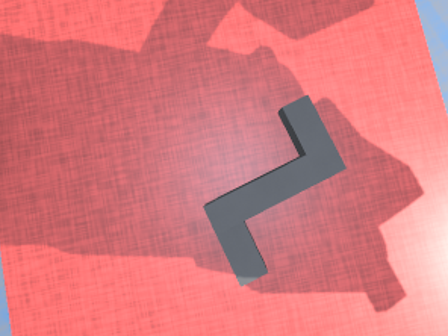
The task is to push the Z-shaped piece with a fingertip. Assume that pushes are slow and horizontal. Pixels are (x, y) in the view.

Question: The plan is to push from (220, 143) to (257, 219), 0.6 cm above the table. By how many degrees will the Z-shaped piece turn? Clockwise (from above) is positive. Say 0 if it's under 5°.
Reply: -41
